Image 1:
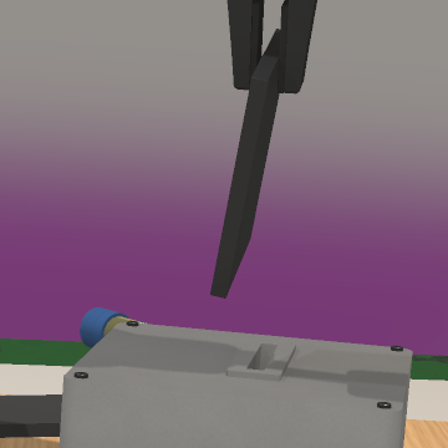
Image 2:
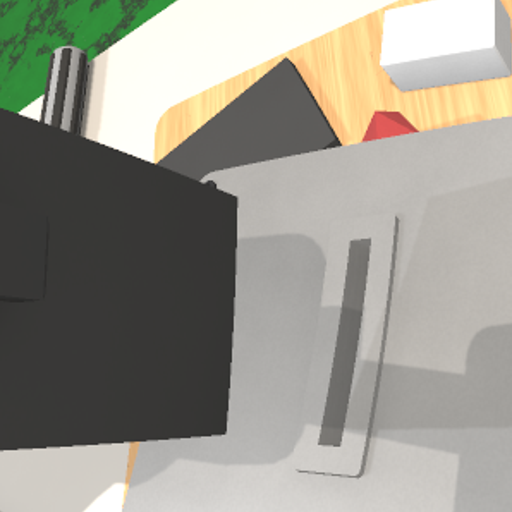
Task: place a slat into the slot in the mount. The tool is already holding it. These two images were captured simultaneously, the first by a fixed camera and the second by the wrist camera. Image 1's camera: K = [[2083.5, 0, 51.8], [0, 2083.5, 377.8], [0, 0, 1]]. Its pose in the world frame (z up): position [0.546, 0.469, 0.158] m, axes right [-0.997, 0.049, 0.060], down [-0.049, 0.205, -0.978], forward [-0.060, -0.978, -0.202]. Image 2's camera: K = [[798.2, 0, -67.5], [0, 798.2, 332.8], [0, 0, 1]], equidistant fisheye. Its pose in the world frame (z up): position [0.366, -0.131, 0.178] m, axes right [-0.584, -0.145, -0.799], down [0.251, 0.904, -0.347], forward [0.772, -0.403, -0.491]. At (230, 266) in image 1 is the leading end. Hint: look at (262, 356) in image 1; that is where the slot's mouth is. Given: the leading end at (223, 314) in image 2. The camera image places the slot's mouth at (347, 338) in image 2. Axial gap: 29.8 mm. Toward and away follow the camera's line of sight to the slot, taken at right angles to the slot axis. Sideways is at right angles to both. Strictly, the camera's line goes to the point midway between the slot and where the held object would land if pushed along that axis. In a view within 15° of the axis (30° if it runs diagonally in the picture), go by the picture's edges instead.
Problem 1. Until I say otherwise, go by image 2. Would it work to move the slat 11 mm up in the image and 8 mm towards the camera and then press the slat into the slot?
Not yet. Swing the slat's tail end 11 deg up in the image and 15 deg away from the camera, pivoting on its leading end. Then make that move, and slide it straight in.

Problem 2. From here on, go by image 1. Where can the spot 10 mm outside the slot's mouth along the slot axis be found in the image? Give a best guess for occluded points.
(265, 326)

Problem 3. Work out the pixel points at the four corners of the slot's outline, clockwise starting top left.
(261, 343), (278, 344), (264, 370), (246, 368)

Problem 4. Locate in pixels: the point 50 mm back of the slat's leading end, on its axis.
(258, 126)

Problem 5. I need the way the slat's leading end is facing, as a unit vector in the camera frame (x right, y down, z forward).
[-0.13, 0.86, 0.50]

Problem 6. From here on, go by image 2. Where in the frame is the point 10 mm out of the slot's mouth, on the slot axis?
(326, 322)

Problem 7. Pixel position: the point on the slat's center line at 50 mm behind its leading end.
(60, 289)

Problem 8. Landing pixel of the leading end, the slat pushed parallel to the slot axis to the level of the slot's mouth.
(296, 363)

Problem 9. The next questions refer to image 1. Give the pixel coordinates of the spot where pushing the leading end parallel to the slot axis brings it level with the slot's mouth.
(223, 355)

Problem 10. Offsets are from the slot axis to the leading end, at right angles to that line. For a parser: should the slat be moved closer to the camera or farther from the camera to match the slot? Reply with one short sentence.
It should be moved farther from the camera.

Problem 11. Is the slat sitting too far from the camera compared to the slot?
No
